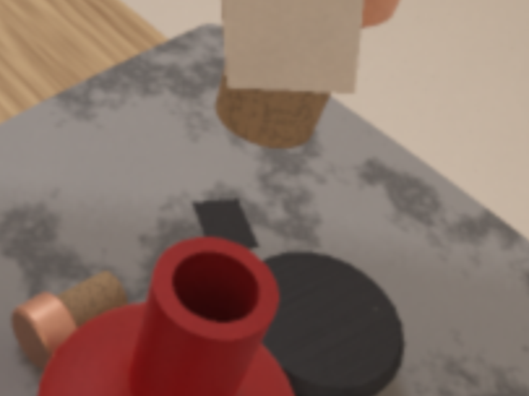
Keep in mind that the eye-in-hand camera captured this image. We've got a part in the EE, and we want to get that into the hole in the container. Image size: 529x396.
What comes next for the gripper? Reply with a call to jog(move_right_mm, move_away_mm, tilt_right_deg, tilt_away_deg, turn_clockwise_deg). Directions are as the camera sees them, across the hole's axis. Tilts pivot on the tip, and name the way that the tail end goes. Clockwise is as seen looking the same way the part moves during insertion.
jog(1.8, 0.4, 0, -3, 0)
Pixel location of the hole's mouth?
(216, 285)
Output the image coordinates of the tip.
(264, 116)
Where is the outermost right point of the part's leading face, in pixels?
(312, 133)
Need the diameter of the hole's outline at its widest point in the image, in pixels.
90 px
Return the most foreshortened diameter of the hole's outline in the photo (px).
68 px
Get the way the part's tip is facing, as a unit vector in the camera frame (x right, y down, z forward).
[-0.28, 0.61, 0.75]
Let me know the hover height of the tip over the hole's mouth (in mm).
37.6 mm
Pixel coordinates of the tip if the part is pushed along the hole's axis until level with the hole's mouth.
(205, 284)
